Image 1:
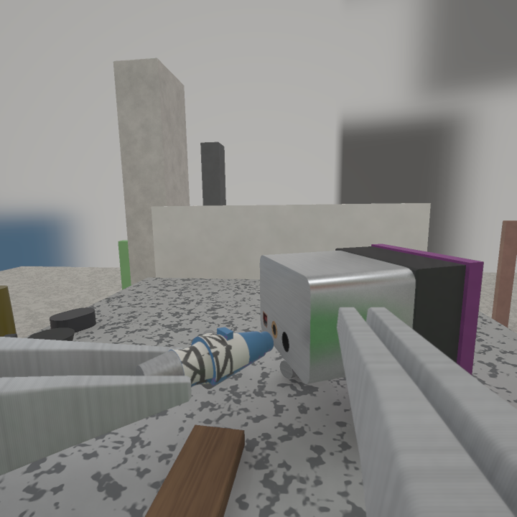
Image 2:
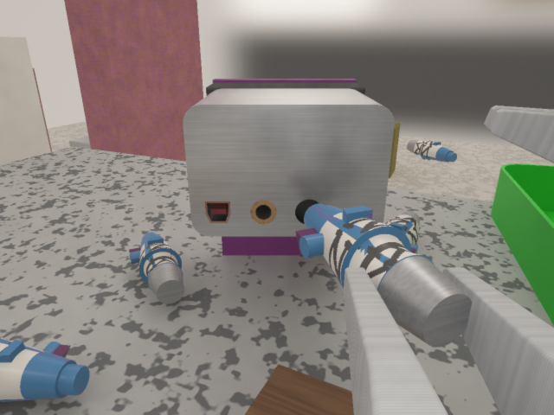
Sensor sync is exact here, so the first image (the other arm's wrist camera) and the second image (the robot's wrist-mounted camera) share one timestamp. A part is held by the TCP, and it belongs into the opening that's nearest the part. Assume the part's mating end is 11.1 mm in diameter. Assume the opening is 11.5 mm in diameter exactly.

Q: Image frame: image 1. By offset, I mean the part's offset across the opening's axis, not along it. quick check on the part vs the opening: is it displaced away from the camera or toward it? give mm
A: toward the camera, 3.0 mm

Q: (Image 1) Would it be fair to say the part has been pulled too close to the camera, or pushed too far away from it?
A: pulled

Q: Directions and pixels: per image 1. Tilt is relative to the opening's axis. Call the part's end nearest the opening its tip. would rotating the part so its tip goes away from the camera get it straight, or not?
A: no

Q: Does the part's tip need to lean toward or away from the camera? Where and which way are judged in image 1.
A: It needs to lean toward the camera.

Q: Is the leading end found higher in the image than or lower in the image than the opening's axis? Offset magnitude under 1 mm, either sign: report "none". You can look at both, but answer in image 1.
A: Higher

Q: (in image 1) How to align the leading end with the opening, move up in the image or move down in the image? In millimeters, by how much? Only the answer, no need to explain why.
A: Down, 1.8 mm

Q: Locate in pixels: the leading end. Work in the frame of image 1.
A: [267, 341]

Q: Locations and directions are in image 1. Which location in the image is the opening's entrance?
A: [285, 341]

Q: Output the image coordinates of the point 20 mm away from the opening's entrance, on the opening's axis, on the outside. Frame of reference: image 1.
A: [251, 346]

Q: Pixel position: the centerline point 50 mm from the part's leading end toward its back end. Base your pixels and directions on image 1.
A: [183, 369]

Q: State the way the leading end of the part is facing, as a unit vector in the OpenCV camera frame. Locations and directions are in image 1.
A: [0.79, -0.10, 0.61]

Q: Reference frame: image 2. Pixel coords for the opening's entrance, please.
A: [308, 212]

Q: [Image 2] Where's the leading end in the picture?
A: [316, 216]

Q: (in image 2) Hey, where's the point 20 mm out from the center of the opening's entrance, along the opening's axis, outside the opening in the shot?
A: [312, 233]

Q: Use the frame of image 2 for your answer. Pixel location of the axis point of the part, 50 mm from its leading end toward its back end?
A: [398, 281]

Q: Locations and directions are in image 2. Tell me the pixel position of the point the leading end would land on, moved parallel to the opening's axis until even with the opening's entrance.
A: [313, 205]

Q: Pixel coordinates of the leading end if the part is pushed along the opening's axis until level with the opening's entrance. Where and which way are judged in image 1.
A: [286, 338]
